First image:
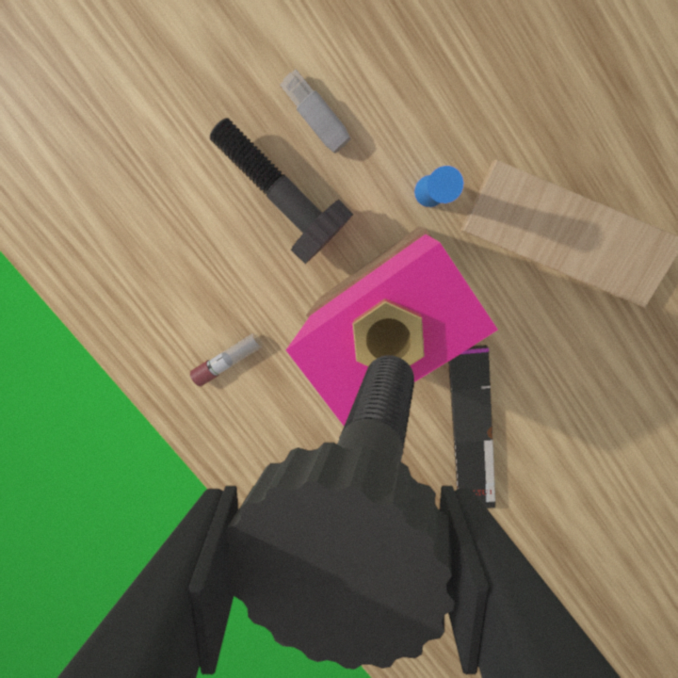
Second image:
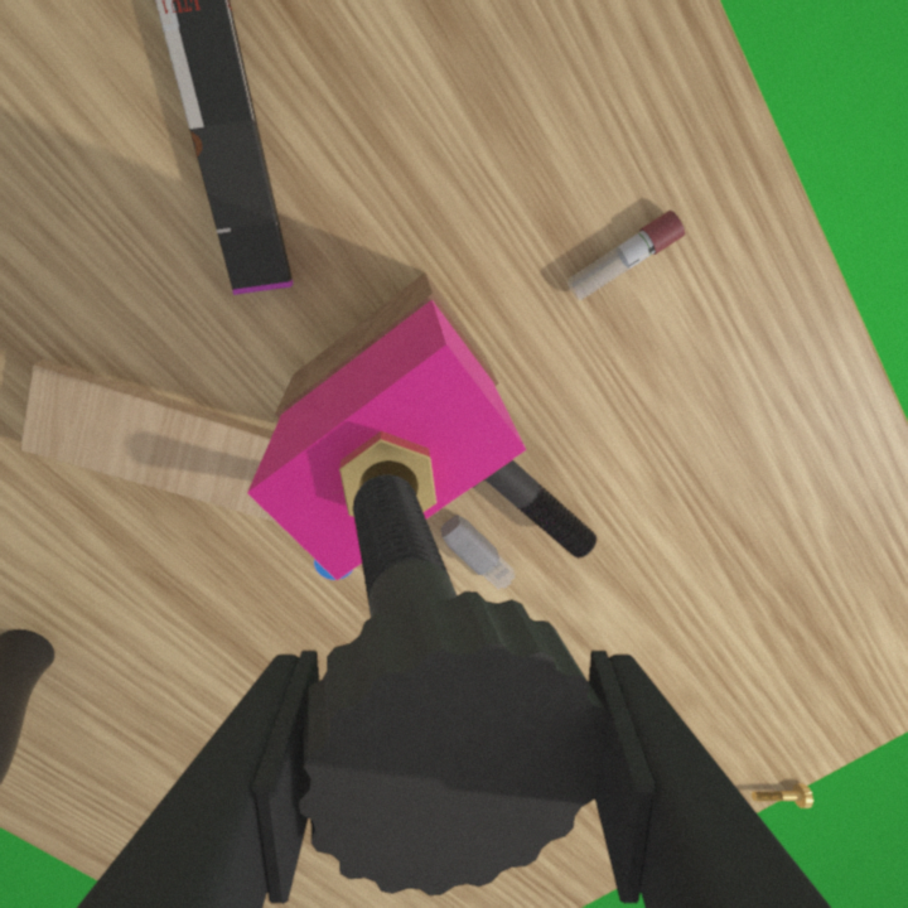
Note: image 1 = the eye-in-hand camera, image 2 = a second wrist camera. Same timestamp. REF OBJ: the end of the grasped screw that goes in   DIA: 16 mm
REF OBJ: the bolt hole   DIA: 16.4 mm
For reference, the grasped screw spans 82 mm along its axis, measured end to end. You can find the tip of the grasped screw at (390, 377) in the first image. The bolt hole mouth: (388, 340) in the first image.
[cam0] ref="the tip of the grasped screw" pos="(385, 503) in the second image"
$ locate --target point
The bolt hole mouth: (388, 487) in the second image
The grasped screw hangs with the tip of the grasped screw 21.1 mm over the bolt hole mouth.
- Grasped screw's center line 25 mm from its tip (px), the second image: (399, 553)
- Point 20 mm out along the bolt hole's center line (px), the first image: (388, 356)
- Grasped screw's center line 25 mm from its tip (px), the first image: (379, 414)
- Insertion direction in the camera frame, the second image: [-0.09, -0.41, 0.91]
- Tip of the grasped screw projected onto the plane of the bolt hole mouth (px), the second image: (385, 466)
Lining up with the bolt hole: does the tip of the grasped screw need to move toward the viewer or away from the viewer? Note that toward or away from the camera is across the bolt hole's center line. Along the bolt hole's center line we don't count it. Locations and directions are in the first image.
Toward
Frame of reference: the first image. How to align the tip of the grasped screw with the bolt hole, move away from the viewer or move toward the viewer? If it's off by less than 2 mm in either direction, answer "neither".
Toward
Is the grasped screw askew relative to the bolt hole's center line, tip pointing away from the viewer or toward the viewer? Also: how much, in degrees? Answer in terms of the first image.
4° toward
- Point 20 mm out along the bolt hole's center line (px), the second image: (388, 524)
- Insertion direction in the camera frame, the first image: [0.09, -0.26, 0.96]
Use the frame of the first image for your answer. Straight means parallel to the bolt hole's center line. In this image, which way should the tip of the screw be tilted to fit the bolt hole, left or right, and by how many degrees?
Left, 7 degrees
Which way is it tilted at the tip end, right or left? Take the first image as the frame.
right
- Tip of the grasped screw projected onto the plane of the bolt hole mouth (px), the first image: (389, 357)
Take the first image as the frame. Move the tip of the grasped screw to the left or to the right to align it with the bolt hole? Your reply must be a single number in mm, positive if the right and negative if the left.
-0.3
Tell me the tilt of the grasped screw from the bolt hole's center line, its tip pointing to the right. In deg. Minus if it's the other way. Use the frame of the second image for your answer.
-7
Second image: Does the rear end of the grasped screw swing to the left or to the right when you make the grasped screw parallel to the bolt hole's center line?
Left
